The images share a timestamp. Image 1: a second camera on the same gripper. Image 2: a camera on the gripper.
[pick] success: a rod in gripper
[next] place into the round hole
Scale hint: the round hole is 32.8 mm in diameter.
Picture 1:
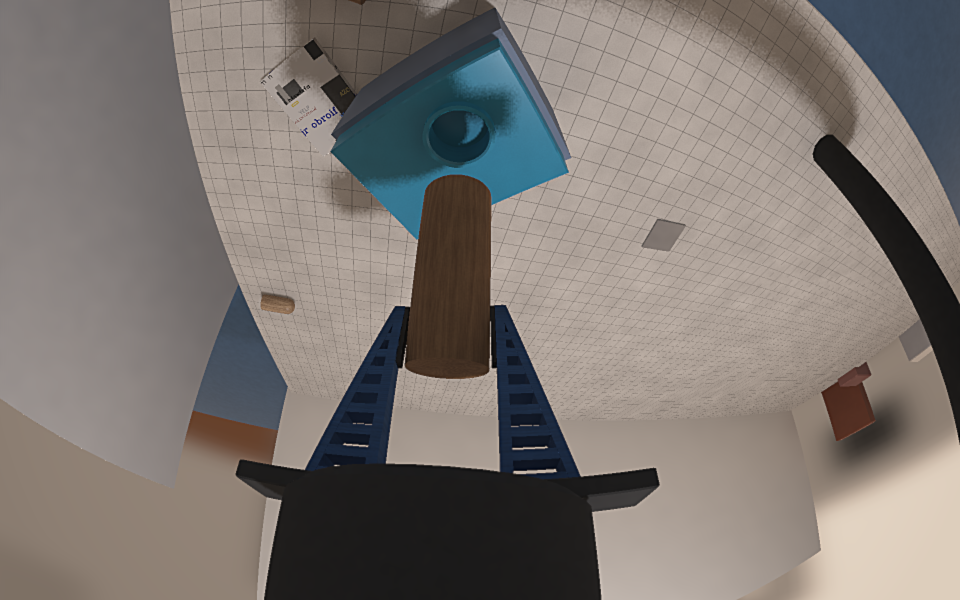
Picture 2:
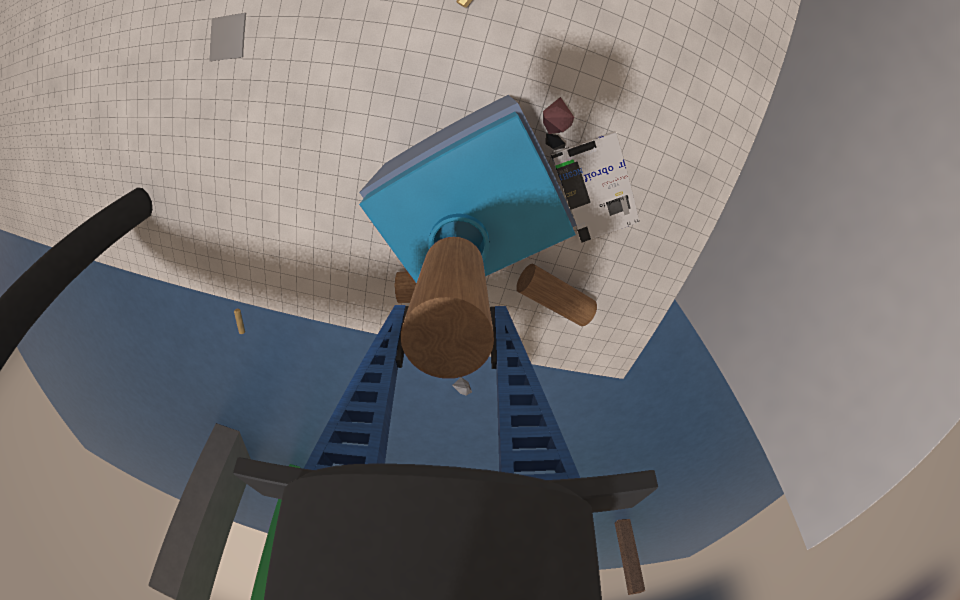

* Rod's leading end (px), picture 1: (457, 197)
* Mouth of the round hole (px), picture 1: (458, 138)
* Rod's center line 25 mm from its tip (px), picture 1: (454, 241)
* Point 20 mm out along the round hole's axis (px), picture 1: (457, 157)
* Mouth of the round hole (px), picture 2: (458, 245)
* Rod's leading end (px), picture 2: (453, 265)
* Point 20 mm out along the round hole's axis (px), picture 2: (457, 260)
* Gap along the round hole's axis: 41.5 mm
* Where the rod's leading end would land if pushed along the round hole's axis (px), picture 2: (457, 232)
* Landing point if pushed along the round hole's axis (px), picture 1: (460, 152)
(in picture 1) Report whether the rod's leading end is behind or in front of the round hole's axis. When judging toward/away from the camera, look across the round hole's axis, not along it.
Behind
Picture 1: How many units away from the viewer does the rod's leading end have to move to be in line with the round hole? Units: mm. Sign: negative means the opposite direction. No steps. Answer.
-8.9
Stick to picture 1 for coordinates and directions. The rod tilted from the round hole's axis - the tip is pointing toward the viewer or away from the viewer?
Toward
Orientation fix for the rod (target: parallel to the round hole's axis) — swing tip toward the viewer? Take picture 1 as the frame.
No
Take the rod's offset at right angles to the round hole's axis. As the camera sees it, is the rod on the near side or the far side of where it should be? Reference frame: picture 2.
the near side
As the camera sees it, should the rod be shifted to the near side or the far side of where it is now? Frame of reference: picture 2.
the far side
